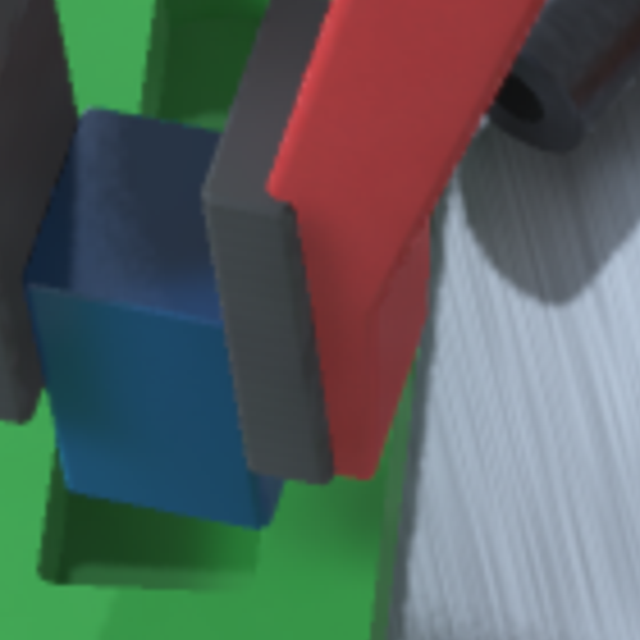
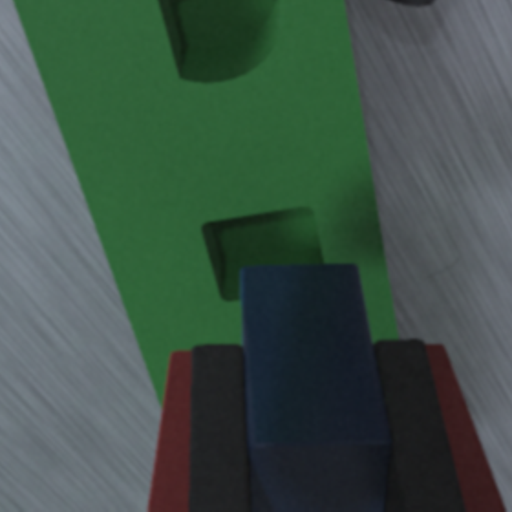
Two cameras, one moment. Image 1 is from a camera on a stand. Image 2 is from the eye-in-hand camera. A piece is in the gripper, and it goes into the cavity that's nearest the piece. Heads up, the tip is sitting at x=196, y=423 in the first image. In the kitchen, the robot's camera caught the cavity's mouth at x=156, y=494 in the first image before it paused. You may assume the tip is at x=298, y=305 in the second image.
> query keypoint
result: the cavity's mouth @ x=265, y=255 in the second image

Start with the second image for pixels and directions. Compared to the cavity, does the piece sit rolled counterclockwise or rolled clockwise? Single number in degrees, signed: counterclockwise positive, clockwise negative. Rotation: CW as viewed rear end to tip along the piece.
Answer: -10

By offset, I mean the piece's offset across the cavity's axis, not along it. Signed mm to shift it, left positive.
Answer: 4 mm

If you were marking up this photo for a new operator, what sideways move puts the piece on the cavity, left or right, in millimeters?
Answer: Left, 4 mm

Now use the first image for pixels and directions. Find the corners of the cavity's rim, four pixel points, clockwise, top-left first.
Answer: x=61, y=397, x=276, y=407, x=253, y=593, x=34, y=583

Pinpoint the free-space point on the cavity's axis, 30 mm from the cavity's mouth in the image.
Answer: x=115, y=281

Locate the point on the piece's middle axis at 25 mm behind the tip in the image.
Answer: x=163, y=240

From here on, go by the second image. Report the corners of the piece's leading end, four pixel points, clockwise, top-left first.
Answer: x=240, y=264, x=358, y=261, x=353, y=343, x=241, y=346

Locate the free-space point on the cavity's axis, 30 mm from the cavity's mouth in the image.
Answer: x=278, y=425

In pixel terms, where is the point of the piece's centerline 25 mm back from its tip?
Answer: x=315, y=462

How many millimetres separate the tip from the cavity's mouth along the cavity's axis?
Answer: 11 mm

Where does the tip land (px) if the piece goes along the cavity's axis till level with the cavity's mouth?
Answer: x=292, y=251

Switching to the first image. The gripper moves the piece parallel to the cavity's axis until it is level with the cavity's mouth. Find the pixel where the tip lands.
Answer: x=209, y=497
